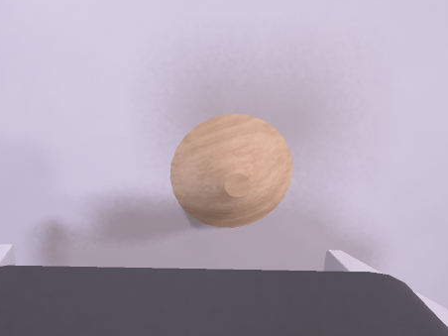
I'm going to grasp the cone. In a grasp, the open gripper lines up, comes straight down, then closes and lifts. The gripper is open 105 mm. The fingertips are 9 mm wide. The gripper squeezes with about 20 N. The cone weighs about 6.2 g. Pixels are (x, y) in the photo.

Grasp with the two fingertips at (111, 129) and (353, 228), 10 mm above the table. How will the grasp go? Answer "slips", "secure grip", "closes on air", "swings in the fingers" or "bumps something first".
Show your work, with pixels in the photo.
Way in: clear.
The fingers overlap it by 3 mm from their tips.
They meet a corner or a slope.
That's too steep for friction to hold.
Answer: slips
